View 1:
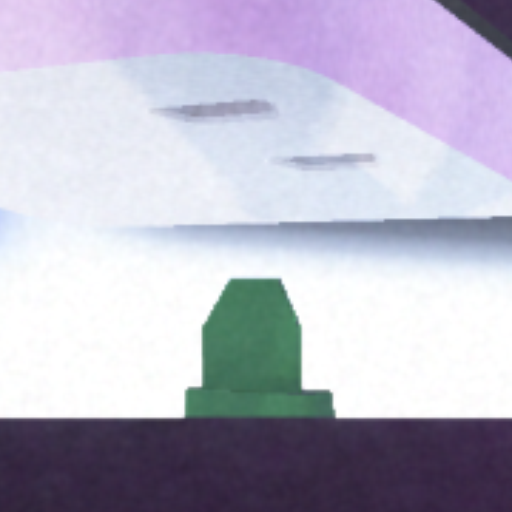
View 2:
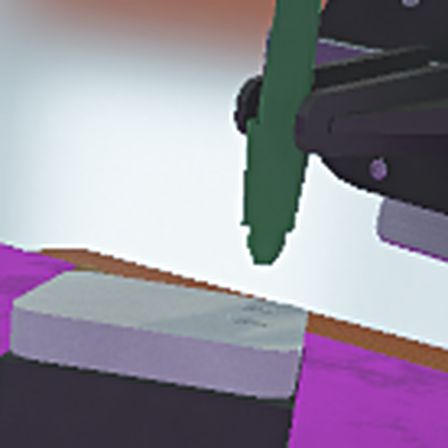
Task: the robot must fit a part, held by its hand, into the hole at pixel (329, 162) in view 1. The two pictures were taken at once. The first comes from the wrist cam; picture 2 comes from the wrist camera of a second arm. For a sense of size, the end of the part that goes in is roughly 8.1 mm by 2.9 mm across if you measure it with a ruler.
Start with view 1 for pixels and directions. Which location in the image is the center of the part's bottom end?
(258, 277)
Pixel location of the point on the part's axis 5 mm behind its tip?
(258, 347)
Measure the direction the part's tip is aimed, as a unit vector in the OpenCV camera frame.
[0.00, -1.00, -0.10]
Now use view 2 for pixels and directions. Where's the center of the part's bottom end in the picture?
(262, 265)
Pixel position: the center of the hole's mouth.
(249, 321)
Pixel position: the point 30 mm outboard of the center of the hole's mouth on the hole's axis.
(272, 169)
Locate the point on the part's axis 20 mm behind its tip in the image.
(275, 168)
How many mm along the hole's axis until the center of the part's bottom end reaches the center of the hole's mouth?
10.3 mm
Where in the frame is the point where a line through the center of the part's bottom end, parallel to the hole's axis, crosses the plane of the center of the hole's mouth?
(254, 313)
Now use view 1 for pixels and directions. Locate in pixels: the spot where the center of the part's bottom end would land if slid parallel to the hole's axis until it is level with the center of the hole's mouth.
(269, 134)
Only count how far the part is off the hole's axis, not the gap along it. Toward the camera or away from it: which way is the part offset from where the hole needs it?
Toward
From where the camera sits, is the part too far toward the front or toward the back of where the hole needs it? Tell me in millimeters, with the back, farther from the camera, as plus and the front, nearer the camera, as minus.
-7.9 mm
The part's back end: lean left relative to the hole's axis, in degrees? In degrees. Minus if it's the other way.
-4
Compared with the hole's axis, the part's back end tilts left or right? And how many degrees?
4° right
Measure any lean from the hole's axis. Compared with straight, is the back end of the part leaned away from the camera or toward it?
Away from the camera
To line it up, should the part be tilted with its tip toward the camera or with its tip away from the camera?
Tilt it 7° with its tip away from the camera.
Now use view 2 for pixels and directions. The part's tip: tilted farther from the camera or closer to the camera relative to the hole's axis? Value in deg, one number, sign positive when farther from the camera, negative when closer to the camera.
9
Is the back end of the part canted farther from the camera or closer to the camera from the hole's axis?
closer
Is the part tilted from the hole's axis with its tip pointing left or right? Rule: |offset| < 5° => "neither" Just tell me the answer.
neither
